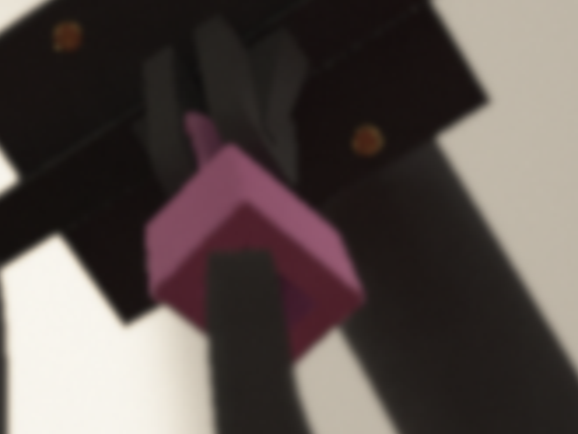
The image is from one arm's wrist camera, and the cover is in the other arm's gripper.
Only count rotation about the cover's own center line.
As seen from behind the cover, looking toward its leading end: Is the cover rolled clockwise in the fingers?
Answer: Yes
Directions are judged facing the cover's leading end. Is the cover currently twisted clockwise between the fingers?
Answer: No
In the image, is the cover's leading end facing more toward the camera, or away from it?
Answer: Toward
